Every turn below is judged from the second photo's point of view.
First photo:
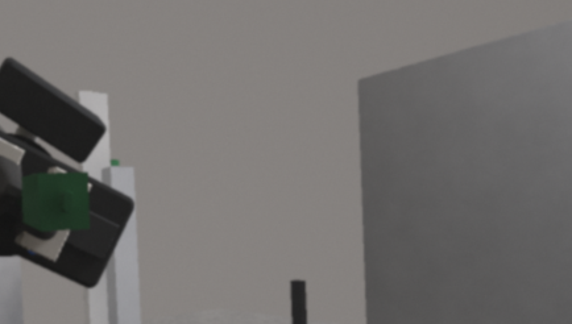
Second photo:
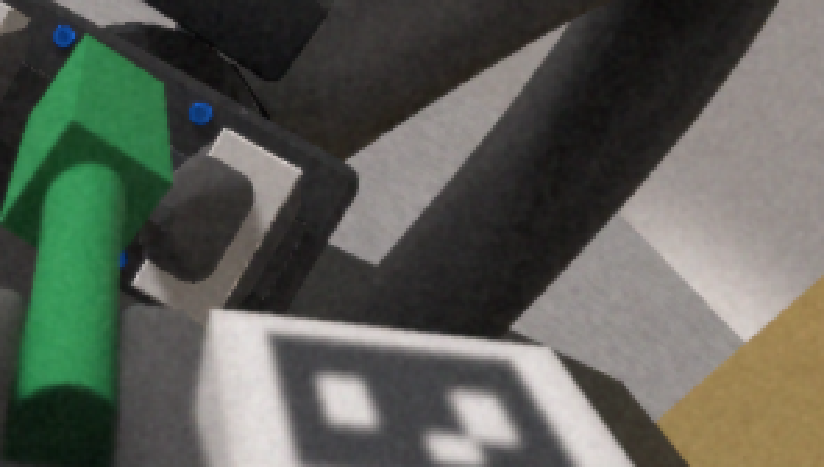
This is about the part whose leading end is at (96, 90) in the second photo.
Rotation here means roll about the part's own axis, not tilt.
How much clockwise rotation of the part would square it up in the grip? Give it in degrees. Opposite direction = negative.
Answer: -28
